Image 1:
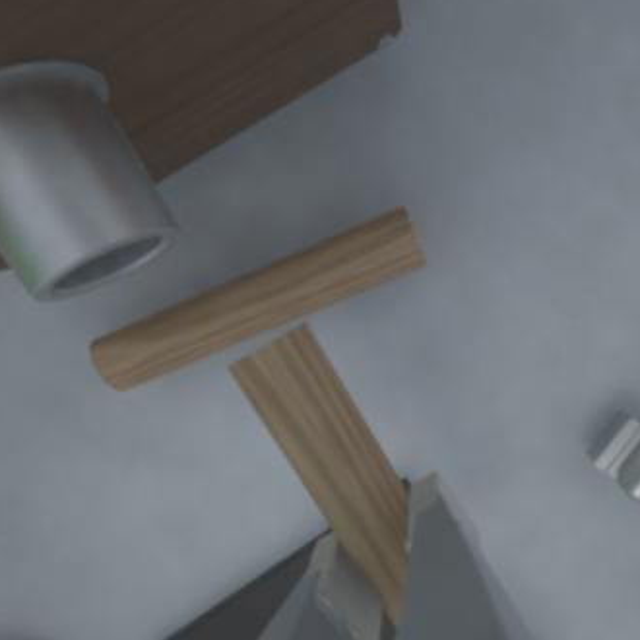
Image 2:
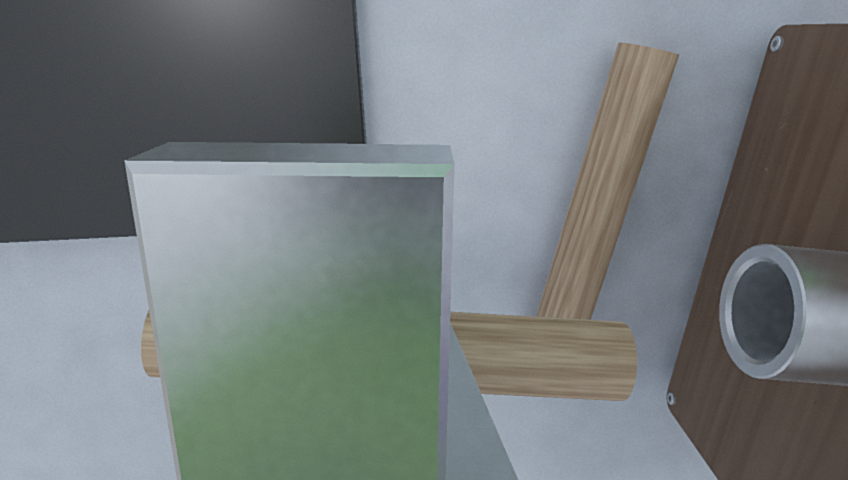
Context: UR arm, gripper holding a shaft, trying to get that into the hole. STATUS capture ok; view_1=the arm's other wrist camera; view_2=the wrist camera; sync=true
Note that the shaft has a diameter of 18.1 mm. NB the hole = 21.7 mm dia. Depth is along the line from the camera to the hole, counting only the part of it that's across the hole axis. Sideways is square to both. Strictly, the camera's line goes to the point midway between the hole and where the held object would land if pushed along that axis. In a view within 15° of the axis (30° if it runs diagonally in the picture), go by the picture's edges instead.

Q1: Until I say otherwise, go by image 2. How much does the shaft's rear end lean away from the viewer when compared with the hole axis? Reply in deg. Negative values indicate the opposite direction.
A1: 0

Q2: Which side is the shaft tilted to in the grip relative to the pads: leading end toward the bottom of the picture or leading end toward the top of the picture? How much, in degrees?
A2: 4° down

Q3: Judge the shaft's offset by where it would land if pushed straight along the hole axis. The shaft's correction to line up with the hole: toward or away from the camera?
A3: Toward

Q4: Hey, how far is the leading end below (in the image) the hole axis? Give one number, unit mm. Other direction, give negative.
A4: 13.9

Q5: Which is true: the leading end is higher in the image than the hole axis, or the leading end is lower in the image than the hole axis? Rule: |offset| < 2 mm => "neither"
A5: lower

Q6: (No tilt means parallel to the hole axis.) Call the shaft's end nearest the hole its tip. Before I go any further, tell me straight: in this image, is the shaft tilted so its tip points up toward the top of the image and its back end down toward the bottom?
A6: Yes

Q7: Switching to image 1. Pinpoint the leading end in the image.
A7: (266, 344)

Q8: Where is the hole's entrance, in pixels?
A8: (111, 266)

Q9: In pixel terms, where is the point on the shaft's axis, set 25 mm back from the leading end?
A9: (331, 448)

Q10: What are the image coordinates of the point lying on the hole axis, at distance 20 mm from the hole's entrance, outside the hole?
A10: (172, 361)

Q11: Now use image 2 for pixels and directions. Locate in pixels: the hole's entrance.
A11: (756, 310)

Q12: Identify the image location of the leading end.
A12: (620, 360)

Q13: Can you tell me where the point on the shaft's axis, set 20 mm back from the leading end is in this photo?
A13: (535, 356)

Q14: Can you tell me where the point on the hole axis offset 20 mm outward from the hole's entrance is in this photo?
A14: (668, 302)

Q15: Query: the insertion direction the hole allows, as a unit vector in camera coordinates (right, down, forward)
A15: [0.99, 0.09, 0.06]

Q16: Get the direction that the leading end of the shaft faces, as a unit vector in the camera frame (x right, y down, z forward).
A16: [1.00, 0.07, 0.06]

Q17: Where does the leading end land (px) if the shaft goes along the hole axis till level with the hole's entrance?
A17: (726, 369)

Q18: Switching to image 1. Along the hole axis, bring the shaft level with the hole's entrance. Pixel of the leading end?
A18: (194, 222)
